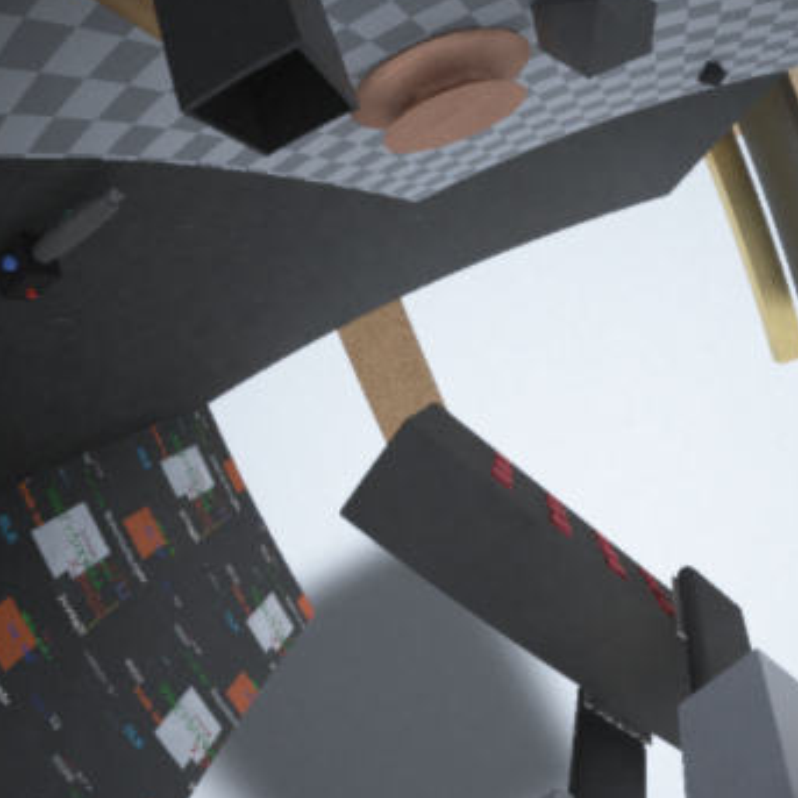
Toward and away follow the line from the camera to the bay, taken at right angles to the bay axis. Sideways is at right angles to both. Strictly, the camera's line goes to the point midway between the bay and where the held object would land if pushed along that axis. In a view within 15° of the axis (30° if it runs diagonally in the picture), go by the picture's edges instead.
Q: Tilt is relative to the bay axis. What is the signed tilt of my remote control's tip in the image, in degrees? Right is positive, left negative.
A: -27°
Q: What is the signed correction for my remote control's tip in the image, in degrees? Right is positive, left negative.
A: 27°
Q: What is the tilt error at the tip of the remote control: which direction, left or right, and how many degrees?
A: Left, 27°
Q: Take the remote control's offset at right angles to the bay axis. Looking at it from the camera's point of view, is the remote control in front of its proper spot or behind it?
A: front
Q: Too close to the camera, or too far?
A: Too close.
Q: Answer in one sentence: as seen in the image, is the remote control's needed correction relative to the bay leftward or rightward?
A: Its needed correction is rightward.
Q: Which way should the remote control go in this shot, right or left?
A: It should go right.
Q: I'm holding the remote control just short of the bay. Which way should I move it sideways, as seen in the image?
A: Right.
